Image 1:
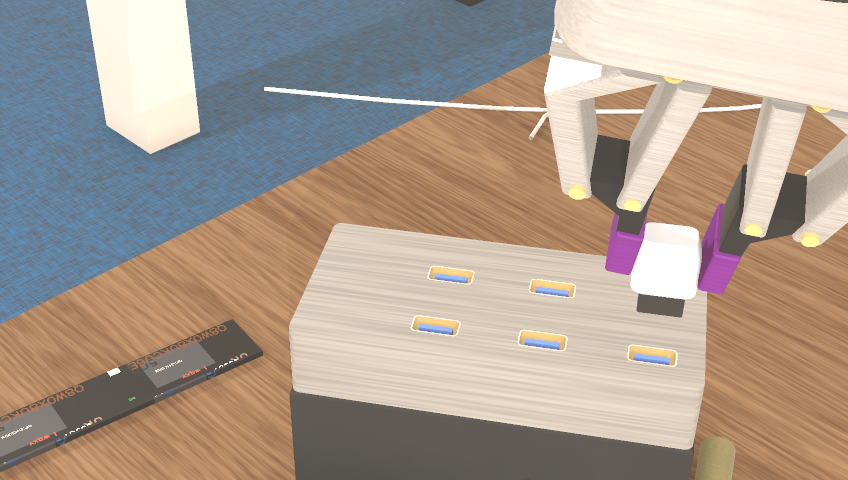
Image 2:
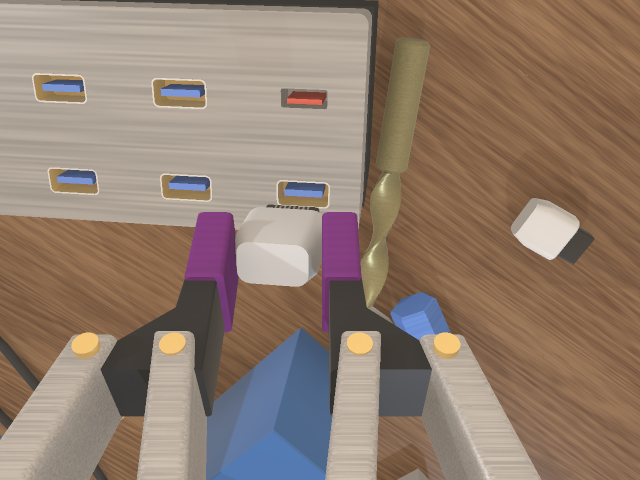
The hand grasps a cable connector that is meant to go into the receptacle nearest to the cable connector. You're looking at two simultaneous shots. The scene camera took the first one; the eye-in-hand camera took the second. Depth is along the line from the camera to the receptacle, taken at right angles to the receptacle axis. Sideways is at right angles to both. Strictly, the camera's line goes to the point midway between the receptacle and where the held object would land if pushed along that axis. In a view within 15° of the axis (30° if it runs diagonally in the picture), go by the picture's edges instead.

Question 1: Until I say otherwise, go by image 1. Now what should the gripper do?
It's lined up and straight, so guide it straight in.
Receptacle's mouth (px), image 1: (652, 355)
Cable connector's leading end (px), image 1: (659, 308)
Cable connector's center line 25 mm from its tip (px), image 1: (669, 242)
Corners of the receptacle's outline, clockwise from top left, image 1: (629, 345), (676, 351), (675, 366), (628, 359)
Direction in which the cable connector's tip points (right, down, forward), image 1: [0.00, 0.81, 0.59]
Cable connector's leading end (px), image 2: (292, 217)
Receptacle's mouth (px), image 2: (303, 194)
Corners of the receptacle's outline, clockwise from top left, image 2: (278, 181), (328, 183), (327, 207), (278, 204)
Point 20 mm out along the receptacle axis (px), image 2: (292, 220)
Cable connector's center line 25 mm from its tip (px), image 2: (274, 258)
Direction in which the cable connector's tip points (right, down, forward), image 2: [0.12, -0.40, 0.91]
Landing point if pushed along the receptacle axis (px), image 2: (302, 193)
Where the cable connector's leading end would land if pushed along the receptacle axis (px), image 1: (652, 355)
